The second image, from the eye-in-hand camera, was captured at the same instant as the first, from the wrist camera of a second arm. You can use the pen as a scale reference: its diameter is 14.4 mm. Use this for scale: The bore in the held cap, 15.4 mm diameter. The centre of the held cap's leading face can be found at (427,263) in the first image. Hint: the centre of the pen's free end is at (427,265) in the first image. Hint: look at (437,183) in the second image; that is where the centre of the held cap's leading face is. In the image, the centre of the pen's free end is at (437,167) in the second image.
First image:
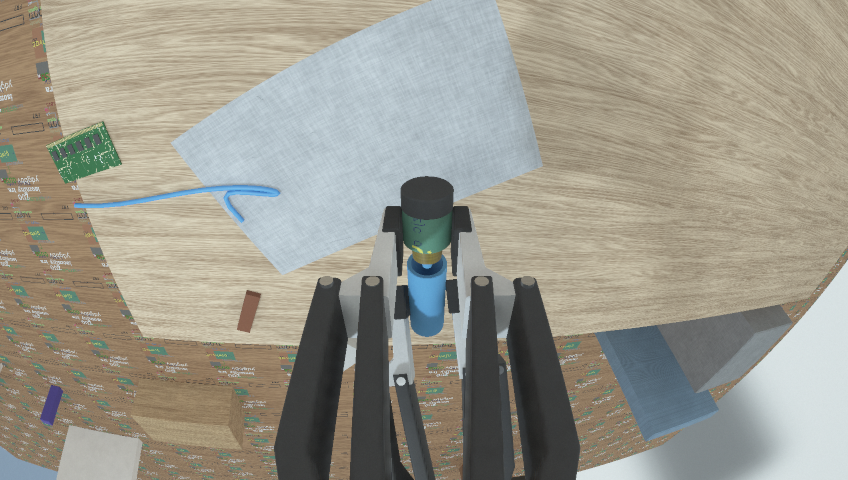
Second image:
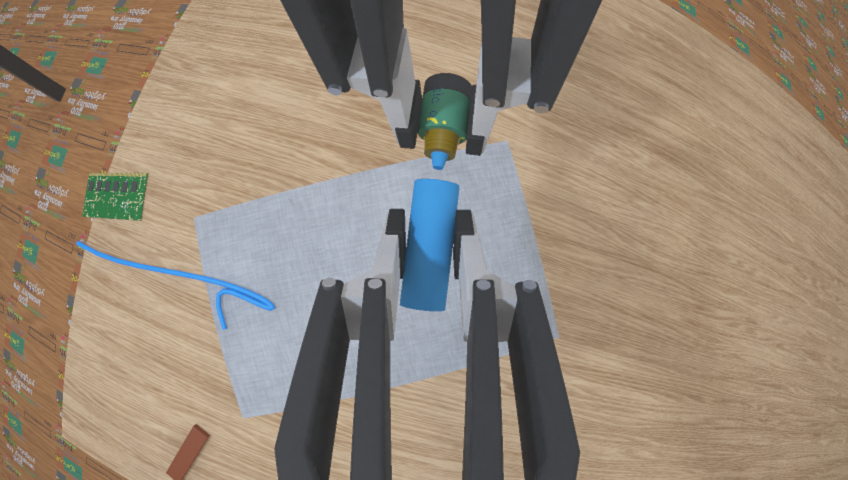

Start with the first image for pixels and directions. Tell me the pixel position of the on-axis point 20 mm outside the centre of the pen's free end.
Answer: (427,296)

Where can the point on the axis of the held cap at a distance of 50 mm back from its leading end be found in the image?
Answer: (427,320)

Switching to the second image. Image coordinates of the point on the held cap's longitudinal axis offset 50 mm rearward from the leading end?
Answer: (423,301)

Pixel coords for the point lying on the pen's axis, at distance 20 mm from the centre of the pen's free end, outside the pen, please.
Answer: (431,215)

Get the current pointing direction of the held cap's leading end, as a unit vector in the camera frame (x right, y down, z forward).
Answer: [0.12, -0.99, 0.02]

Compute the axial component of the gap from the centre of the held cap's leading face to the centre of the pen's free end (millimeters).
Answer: 4 mm

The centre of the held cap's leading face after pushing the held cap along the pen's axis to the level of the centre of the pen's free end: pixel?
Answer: (438,173)

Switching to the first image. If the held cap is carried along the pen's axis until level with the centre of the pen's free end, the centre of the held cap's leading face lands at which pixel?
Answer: (427,256)

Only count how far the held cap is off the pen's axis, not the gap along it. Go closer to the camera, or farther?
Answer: Closer.

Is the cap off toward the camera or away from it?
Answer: away

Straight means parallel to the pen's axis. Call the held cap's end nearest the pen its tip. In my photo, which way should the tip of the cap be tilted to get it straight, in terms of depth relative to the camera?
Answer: Away from the camera

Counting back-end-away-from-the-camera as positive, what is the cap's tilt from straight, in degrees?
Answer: 9 degrees

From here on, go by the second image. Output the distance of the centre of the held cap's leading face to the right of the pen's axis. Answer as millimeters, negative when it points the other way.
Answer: 0

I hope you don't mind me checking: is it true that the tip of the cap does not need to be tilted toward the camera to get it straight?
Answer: Yes
